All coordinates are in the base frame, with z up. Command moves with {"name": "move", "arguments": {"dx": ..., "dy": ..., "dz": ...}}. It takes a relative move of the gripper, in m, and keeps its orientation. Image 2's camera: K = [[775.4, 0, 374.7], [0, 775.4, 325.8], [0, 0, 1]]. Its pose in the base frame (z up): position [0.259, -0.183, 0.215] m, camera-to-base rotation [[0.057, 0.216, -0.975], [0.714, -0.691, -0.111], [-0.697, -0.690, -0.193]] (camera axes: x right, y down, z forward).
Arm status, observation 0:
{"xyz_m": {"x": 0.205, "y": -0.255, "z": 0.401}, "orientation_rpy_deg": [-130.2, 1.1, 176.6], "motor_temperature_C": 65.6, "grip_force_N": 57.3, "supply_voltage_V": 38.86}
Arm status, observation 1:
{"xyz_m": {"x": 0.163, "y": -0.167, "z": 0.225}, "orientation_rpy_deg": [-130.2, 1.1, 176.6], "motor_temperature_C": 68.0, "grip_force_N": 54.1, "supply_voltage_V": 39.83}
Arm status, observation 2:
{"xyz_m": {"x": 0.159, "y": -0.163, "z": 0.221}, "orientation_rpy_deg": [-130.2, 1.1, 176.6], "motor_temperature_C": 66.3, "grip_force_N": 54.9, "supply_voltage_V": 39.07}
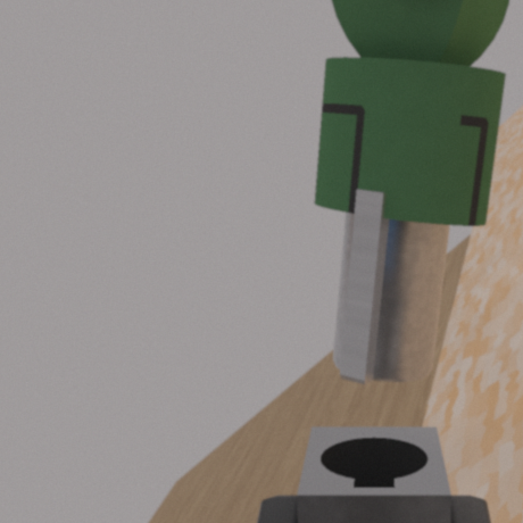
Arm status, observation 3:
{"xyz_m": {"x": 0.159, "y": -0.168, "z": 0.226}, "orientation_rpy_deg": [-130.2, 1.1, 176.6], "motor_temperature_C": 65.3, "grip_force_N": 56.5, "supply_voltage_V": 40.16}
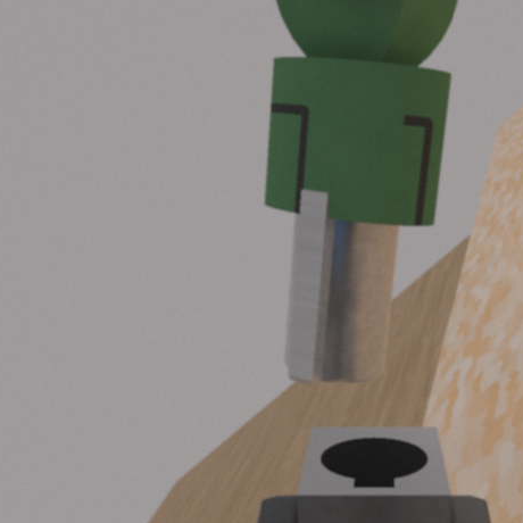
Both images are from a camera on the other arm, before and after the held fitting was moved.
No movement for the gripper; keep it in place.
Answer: {"name": "move", "arguments": {"dx": 0.000, "dy": 0.000, "dz": 0.000}}
